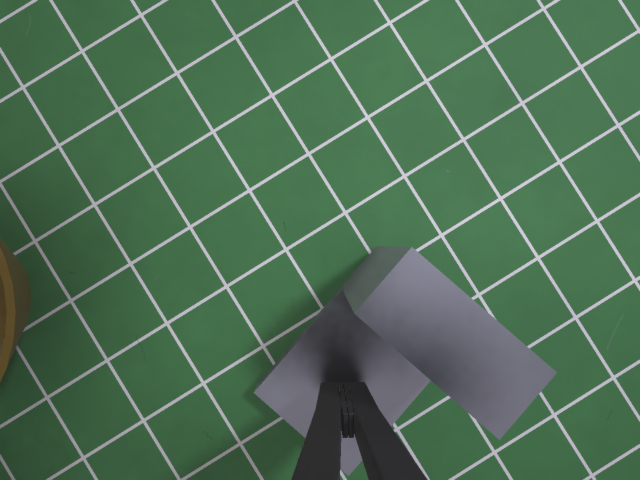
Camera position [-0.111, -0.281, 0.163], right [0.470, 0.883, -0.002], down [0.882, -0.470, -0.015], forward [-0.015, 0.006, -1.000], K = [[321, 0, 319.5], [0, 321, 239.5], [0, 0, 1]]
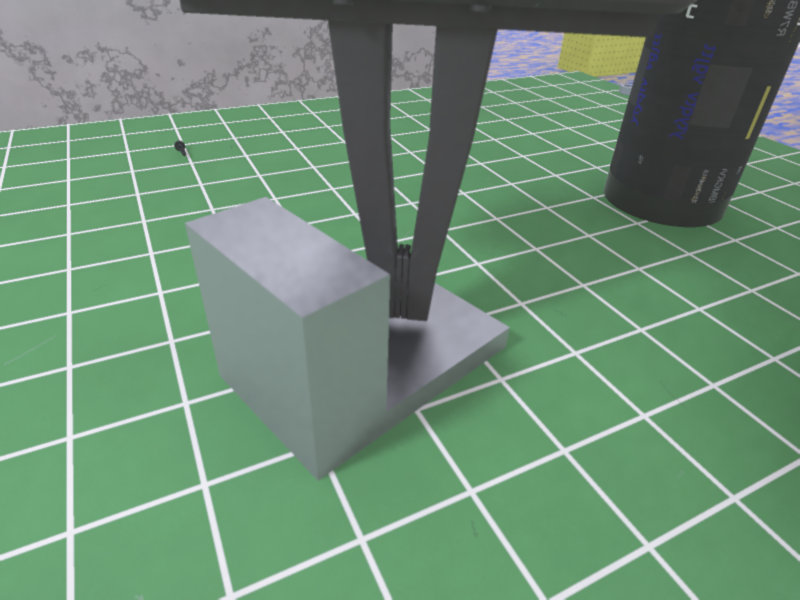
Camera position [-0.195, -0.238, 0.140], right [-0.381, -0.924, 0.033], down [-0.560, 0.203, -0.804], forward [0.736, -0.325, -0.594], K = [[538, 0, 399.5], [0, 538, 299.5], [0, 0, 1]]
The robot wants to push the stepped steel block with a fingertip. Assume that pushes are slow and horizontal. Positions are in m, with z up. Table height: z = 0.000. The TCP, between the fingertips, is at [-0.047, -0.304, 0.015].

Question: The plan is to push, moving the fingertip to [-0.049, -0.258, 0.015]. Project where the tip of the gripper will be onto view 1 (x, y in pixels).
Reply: [428, 341]

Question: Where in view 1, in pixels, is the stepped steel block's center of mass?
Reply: [398, 337]

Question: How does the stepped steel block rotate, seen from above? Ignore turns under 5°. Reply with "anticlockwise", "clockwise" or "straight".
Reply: anticlockwise
